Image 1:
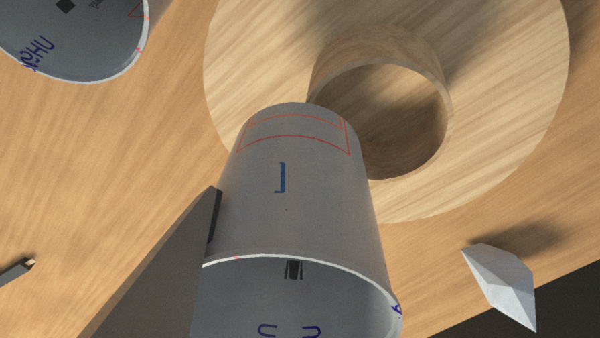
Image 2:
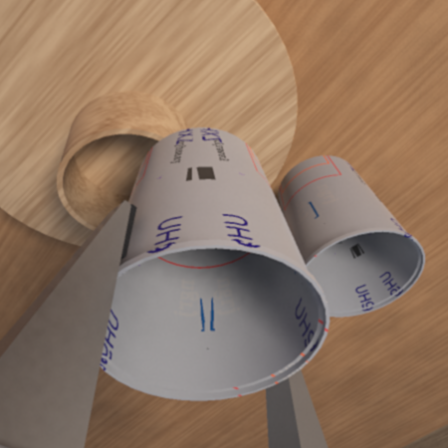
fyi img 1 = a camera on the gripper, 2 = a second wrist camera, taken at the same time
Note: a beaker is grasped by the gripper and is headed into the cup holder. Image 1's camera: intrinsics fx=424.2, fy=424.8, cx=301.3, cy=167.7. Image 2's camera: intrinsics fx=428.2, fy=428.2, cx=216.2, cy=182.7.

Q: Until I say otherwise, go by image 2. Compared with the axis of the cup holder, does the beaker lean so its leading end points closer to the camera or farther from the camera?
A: farther

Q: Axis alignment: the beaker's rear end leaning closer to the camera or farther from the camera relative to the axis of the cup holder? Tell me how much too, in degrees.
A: 3° closer

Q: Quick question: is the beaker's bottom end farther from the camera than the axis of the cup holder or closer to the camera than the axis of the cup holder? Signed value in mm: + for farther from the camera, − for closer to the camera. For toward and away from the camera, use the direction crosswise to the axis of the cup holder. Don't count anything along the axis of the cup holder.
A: -10.5

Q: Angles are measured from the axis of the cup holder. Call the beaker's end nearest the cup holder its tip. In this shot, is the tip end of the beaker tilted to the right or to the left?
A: It's tilted to the right.

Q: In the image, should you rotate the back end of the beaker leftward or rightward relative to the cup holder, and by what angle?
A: Rightward, 4°
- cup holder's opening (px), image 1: (376, 127)
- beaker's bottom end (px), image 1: (297, 154)
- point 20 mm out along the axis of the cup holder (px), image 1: (377, 156)
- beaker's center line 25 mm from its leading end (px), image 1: (293, 197)
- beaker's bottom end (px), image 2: (201, 182)
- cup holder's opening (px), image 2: (129, 188)
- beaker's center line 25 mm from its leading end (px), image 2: (202, 219)
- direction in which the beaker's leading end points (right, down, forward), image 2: [-0.06, -0.57, 0.82]
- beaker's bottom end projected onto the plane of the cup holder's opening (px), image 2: (198, 167)
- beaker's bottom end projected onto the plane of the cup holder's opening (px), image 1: (300, 139)
